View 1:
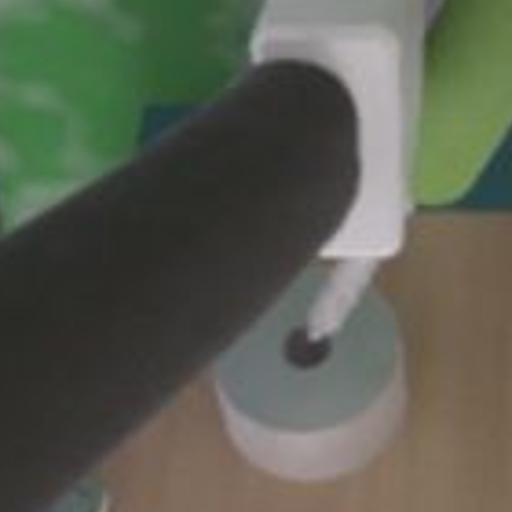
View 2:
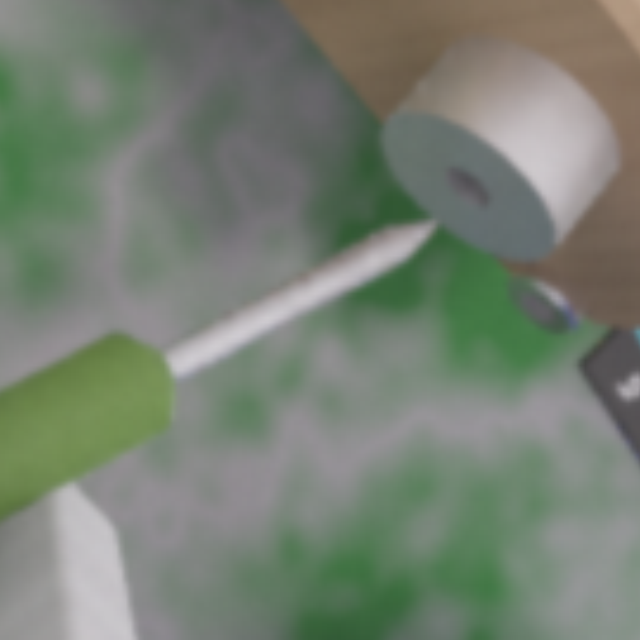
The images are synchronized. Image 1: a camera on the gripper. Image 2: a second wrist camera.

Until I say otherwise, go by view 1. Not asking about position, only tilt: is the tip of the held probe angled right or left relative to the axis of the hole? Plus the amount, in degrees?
left, 20°
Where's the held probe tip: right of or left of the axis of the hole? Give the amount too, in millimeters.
right, 0.5 mm
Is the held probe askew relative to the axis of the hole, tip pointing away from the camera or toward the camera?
away
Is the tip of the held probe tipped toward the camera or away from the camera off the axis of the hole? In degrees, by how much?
away, 7°
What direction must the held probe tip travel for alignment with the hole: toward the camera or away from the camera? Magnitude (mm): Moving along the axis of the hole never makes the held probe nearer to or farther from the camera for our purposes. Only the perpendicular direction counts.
away, 2.2 mm
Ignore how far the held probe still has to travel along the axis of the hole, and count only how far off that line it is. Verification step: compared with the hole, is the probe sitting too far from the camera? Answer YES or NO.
NO
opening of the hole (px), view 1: (306, 347)
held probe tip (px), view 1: (312, 338)
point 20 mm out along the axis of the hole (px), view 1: (281, 198)
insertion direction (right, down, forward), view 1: [0.00, 0.65, 0.76]
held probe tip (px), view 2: (435, 223)
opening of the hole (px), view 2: (467, 187)
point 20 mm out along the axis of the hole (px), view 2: (296, 392)
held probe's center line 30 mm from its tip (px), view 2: (85, 410)
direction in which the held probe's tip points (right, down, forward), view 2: [0.83, -0.38, 0.40]
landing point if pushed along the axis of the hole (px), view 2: (475, 175)
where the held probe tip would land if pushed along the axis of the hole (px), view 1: (317, 370)
